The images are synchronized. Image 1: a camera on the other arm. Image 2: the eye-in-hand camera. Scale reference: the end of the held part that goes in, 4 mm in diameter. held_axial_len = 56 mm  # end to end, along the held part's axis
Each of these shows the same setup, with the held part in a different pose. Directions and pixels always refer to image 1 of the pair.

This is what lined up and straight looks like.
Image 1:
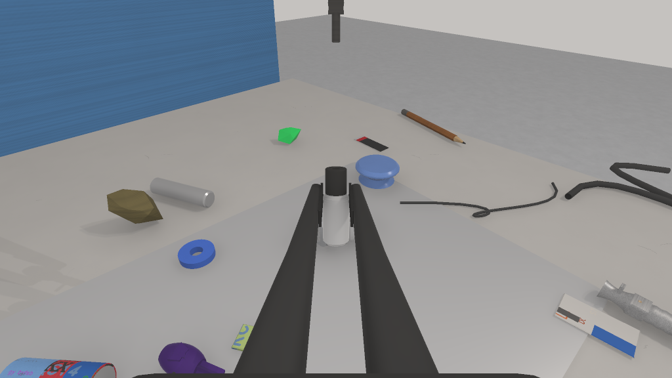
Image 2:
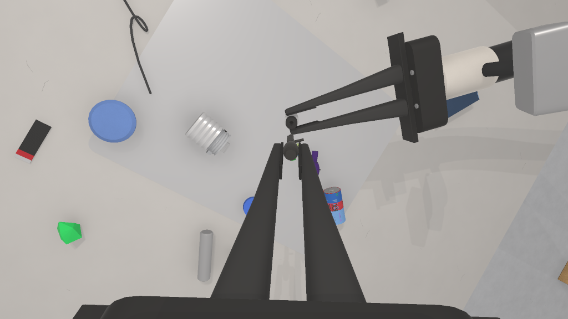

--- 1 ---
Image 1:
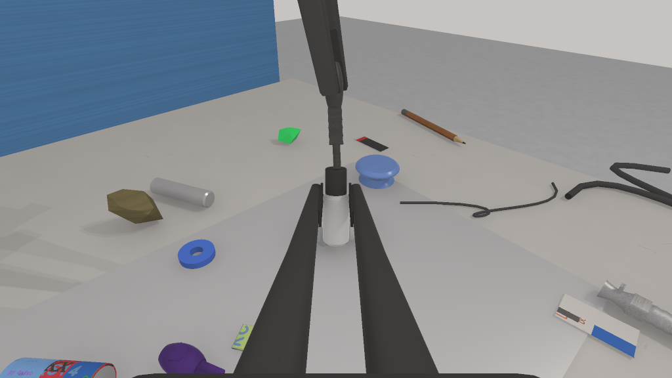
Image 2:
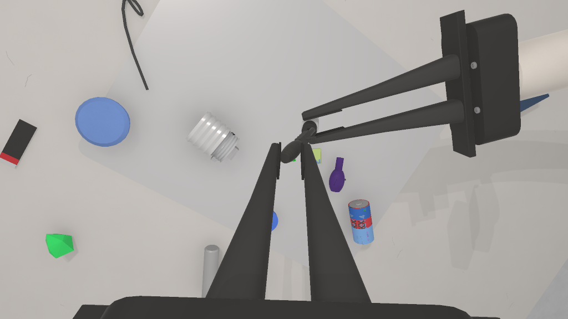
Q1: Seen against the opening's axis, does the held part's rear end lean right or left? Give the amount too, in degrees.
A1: 2 degrees left

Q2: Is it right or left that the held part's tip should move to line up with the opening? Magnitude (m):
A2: 0.0007 m left

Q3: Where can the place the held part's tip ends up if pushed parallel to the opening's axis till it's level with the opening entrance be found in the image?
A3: [337, 169]

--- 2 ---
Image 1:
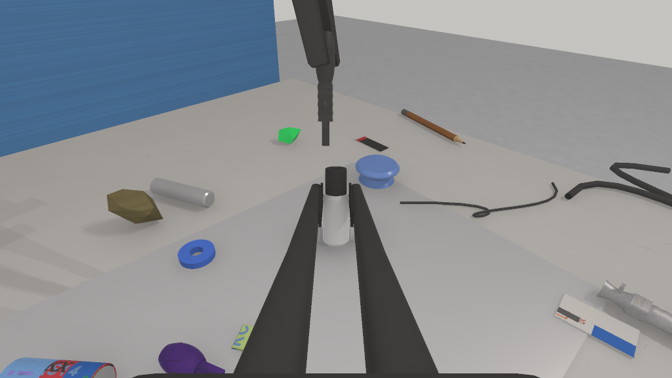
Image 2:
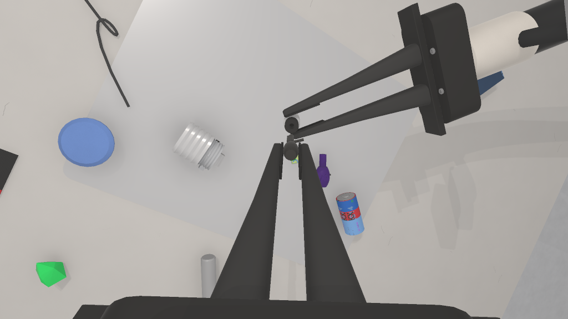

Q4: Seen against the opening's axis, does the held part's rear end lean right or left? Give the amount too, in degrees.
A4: 0 degrees

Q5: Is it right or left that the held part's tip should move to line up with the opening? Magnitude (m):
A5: 0.0054 m right

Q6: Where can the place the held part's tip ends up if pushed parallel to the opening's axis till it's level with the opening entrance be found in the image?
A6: [325, 167]

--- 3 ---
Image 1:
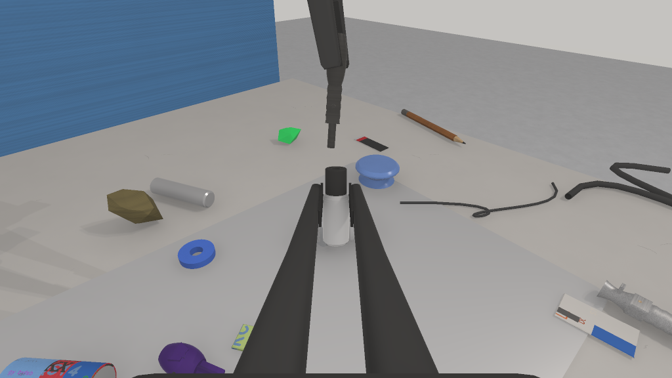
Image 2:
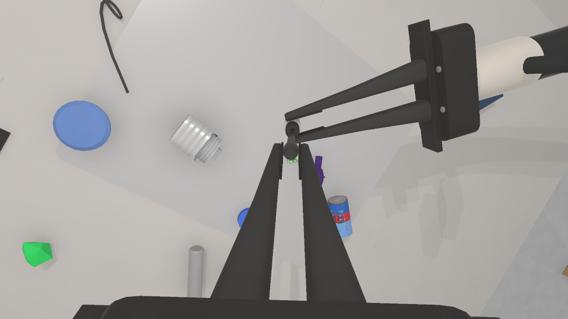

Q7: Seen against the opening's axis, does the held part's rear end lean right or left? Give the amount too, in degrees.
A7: 4 degrees right

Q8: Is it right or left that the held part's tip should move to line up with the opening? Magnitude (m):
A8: 0.0027 m right

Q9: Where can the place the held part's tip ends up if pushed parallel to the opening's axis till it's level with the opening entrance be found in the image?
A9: [331, 168]

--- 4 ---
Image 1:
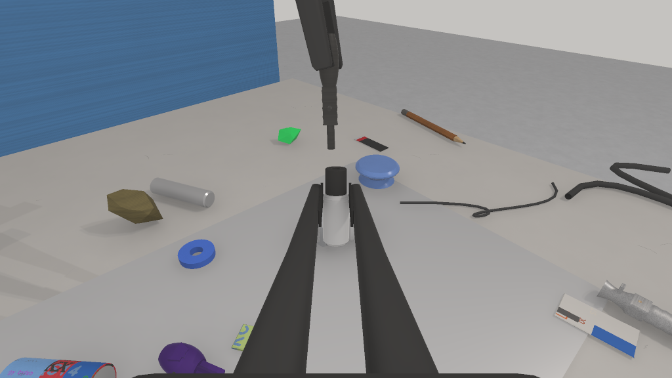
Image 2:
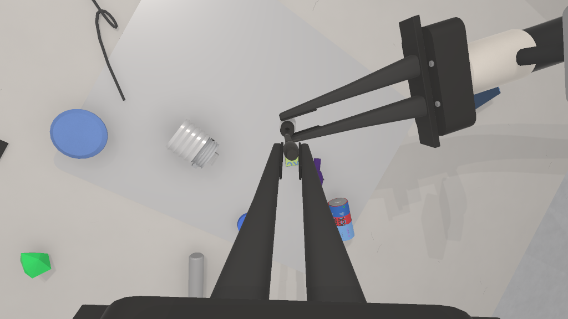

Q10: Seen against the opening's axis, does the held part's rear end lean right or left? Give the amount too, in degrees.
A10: 2 degrees left

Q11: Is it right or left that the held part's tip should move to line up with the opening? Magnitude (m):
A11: 0.0025 m right

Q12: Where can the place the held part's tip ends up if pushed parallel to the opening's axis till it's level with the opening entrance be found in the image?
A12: [331, 168]

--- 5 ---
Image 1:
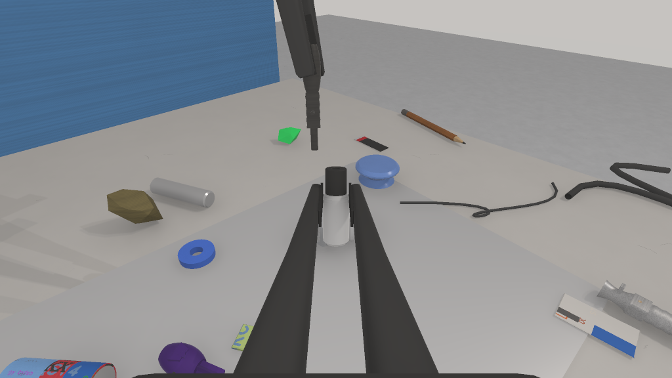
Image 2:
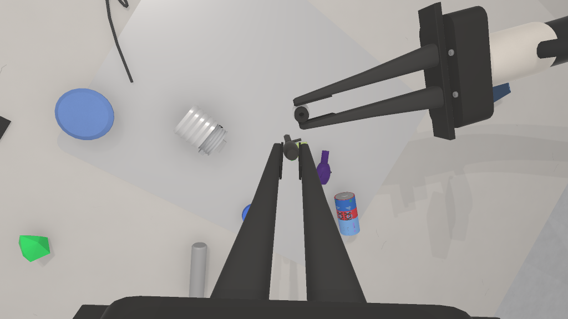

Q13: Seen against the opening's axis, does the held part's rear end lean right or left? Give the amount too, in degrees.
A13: 1 degree left

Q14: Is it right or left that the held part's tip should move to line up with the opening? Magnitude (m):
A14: 0.0117 m right

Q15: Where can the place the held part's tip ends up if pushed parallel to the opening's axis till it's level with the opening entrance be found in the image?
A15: [314, 162]
